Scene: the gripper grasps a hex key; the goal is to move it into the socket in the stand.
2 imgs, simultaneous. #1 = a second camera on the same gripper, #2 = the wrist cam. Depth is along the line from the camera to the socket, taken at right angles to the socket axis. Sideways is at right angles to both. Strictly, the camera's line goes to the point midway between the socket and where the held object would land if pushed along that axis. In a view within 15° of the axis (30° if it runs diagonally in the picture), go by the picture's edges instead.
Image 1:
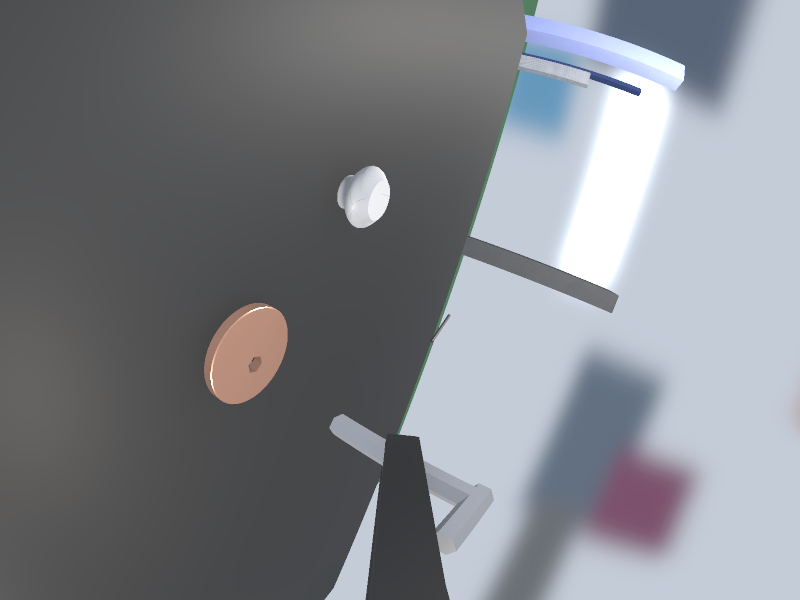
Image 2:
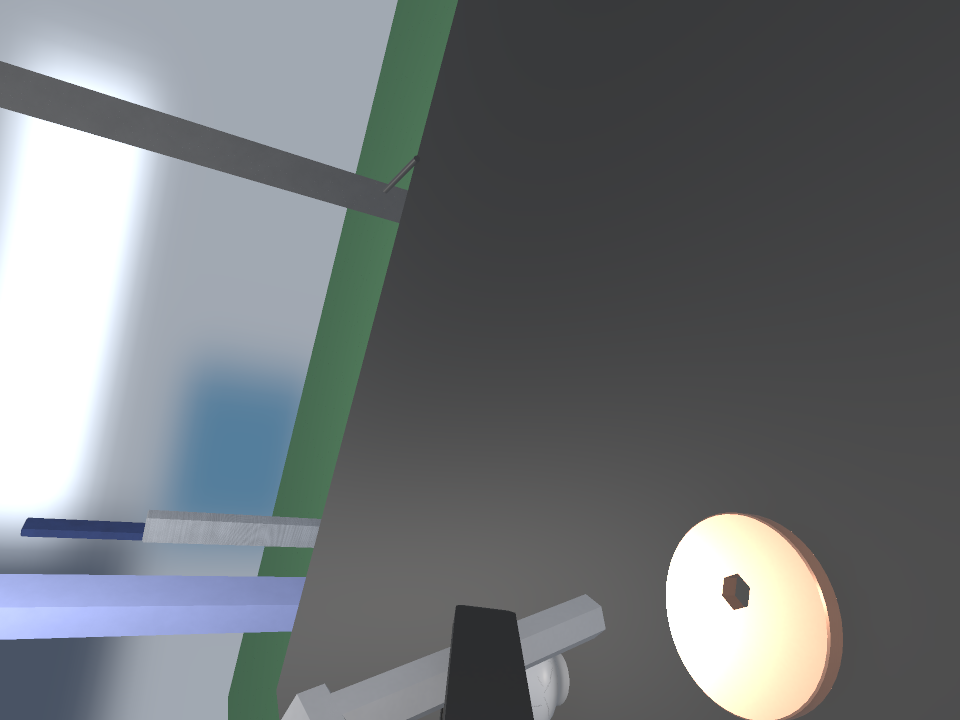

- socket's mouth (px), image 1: (255, 364)
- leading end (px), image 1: (336, 423)
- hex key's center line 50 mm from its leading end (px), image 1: (465, 496)
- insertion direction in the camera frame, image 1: [-0.88, -0.36, 0.31]
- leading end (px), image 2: (591, 615)
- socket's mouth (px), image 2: (735, 591)
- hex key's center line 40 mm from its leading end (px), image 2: (406, 693)
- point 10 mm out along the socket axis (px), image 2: (704, 591)
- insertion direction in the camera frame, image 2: [0.88, 0.17, 0.44]
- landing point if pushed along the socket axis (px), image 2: (752, 611)
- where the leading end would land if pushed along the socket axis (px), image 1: (246, 365)

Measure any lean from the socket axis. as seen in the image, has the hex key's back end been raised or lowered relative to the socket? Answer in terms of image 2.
it's been lowered.

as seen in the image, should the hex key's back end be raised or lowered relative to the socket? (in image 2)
it should be raised.

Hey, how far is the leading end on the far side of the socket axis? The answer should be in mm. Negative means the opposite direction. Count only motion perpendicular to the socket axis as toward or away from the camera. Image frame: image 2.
-3.6

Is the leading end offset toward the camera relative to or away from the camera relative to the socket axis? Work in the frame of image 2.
toward

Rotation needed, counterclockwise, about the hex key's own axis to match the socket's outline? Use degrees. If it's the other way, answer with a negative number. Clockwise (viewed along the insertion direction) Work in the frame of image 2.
-14

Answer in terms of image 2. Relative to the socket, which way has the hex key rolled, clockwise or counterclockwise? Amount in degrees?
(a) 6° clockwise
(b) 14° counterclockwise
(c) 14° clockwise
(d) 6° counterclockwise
b

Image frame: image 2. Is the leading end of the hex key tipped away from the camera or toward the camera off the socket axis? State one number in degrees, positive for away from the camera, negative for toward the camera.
6

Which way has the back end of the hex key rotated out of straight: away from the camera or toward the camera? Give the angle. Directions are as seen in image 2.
Toward the camera, 6°
